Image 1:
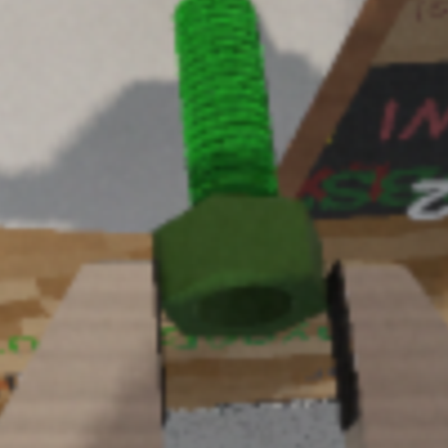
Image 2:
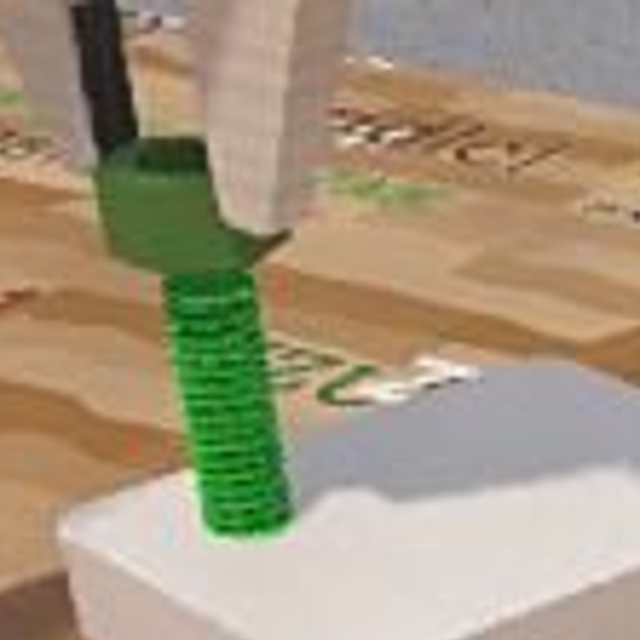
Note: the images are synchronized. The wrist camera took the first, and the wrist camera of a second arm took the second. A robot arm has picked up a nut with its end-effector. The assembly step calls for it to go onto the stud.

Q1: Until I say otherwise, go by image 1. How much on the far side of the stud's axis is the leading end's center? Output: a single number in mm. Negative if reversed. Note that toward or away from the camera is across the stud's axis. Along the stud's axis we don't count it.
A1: -0.1
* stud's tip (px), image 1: (235, 204)
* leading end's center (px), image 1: (237, 232)
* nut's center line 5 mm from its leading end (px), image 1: (241, 276)
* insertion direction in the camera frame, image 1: [0.01, -0.91, 0.41]
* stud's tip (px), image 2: (207, 280)
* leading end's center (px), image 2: (201, 247)
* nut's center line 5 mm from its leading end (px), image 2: (192, 195)
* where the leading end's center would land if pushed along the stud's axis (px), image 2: (207, 281)
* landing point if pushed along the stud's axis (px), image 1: (234, 204)
